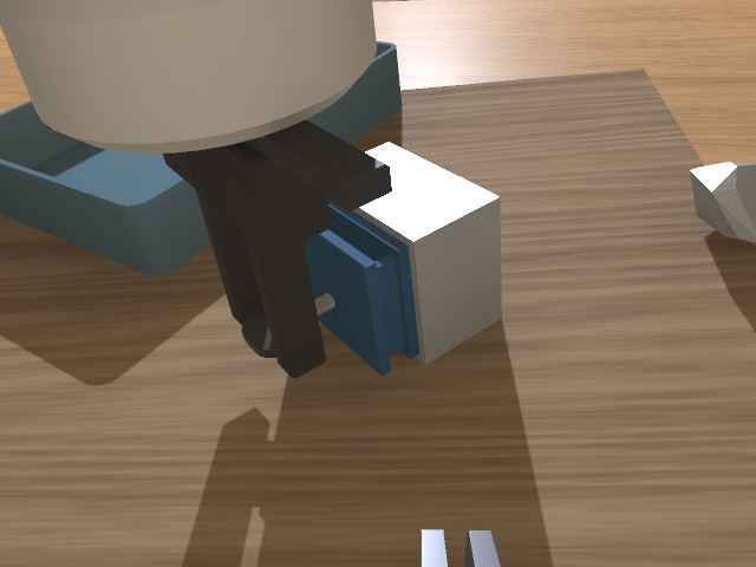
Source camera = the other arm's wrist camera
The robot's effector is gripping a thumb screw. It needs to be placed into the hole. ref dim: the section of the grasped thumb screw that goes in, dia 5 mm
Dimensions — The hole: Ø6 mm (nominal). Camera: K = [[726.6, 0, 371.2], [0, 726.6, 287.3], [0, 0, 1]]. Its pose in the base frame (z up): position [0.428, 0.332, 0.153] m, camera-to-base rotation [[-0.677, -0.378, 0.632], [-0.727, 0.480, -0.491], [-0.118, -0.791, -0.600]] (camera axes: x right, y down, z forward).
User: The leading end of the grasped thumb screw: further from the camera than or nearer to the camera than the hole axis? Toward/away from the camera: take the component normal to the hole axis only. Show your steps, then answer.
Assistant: Leading end at (330, 299), hole at (331, 306)
Gap along the axis ≈ 0.2 mm
Pushed straight in, it lands at (331, 299)
Its miss has a component of 3.2 px nearer to the camera
Scale that way ≈ 1.16 px/mm
Offset = 3.2 / 1.16 = 2.8 mm
Answer: Nearer
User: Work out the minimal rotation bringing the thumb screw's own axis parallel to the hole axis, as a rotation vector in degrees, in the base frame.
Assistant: [1, 0, 0]
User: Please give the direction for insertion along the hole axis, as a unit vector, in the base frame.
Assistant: [-0.12, -0.99, 0.00]
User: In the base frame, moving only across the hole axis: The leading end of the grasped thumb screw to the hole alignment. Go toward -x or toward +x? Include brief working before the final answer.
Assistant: Move toward the bottom of the picture ≈ 1.9 mm, along [-0.65, 0.08, -0.76]
Move further from the camera ≈ 2.7 mm, along [0.75, -0.09, -0.65]
x: 1.9 × -0.65 + 2.7 × 0.75 = 0.8 mm
Answer: +x
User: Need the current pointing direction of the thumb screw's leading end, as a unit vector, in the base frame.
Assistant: [-0.12, -0.99, 0.02]
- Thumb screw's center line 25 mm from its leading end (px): (260, 338)
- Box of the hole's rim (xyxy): [326, 297, 337, 315]
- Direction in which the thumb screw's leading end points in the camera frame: [0.80, -0.45, 0.40]
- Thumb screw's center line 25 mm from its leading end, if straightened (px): (259, 337)
